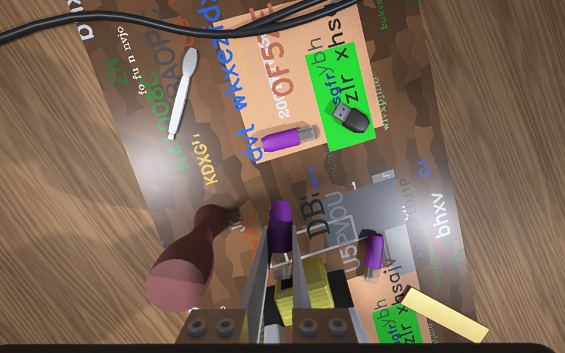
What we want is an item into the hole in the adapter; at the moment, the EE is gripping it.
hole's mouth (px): (286, 282)

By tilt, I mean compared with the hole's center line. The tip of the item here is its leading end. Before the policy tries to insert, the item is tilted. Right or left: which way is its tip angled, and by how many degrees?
Left, 20 degrees

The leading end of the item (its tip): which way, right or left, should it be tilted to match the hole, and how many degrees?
Right, 20°
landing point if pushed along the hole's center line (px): (283, 282)
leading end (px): (281, 277)
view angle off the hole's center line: 58°

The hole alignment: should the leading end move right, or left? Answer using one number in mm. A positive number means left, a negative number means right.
-2

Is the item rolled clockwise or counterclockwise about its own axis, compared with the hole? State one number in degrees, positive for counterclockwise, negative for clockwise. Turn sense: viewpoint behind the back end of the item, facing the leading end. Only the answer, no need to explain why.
-19

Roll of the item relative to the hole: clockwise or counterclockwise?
clockwise

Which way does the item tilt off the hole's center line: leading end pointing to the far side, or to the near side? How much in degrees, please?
near side, 17°
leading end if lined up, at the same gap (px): (284, 276)

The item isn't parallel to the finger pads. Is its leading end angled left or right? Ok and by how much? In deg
0°

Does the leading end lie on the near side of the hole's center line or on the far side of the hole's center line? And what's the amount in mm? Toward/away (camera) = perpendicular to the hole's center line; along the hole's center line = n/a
0 mm
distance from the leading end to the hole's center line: 2 mm
